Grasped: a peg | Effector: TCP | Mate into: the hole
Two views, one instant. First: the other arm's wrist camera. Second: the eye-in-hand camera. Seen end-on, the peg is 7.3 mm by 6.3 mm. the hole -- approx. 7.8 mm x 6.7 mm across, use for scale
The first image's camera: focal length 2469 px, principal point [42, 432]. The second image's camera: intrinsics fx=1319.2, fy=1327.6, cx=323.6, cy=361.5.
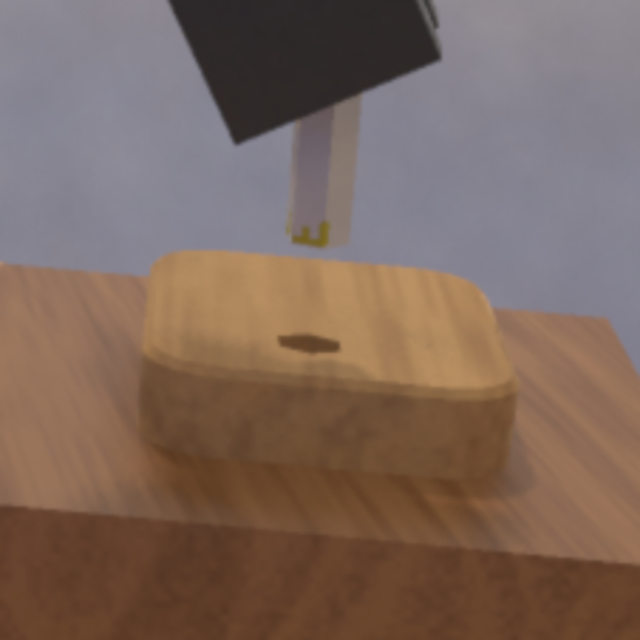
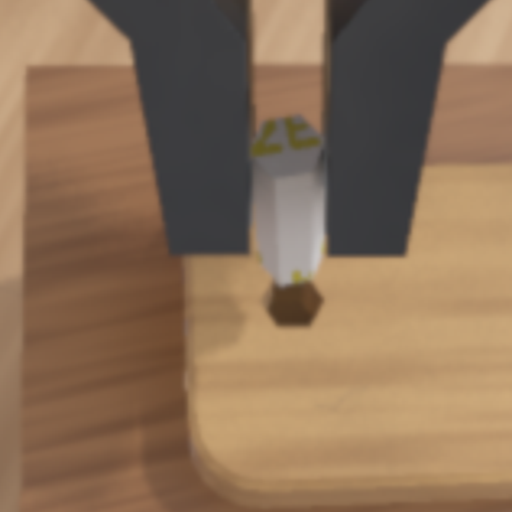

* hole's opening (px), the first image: [309, 343]
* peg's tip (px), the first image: [317, 238]
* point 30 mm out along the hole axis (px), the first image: [340, 69]
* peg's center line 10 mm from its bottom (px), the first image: [324, 148]
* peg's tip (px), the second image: [291, 256]
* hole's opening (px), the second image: [292, 301]
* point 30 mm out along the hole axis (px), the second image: [314, 186]
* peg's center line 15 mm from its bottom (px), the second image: [288, 191]
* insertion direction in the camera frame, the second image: [-0.09, 0.33, 0.94]
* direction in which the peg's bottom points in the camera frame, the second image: [-0.01, 0.36, 0.93]
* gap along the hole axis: 12 mm
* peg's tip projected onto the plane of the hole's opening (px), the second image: [283, 297]
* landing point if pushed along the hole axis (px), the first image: [305, 345]

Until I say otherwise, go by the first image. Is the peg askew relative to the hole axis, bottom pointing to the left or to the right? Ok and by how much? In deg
2° right

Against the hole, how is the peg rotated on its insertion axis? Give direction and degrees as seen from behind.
Anticlockwise 7°

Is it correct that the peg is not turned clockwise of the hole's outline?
Yes

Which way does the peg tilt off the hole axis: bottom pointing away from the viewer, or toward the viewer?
away

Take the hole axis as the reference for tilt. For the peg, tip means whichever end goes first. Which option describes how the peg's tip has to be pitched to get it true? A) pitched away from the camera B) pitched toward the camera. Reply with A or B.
B

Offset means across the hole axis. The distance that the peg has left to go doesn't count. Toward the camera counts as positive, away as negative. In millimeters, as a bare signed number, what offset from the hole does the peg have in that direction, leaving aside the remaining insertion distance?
1

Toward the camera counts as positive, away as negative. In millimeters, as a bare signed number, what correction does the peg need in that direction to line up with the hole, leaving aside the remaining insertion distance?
-1

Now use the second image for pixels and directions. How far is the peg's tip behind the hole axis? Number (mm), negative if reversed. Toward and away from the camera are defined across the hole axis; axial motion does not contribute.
0

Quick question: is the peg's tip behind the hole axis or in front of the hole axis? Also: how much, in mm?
0 mm
